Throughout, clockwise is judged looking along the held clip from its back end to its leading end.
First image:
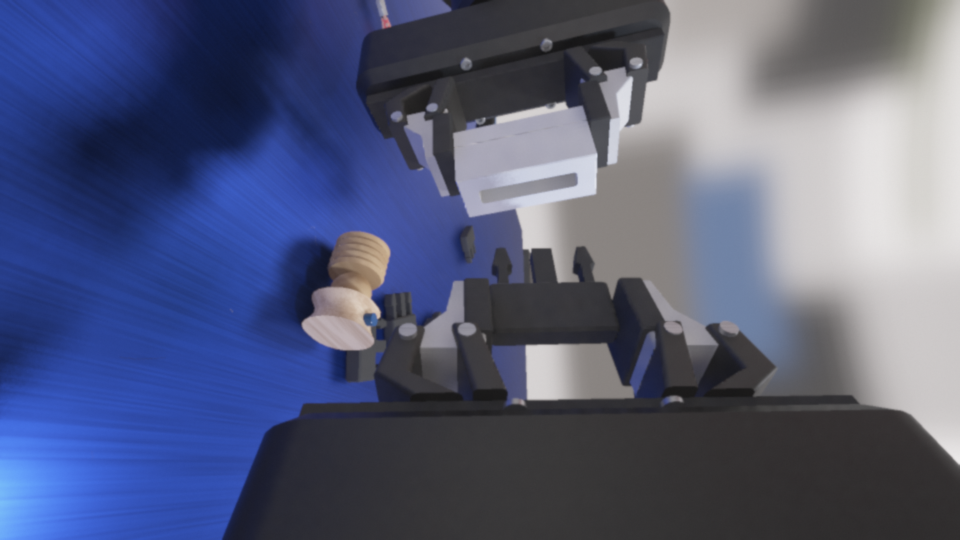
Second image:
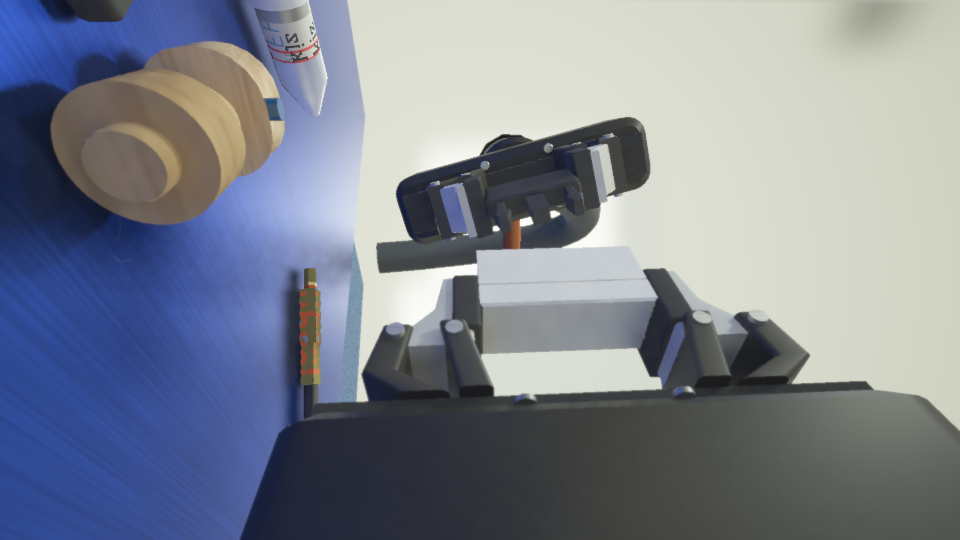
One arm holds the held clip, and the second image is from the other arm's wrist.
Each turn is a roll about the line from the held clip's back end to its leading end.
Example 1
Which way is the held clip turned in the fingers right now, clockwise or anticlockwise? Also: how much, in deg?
Anticlockwise, 2°
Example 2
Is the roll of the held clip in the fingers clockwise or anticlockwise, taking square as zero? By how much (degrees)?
Anticlockwise, 2°
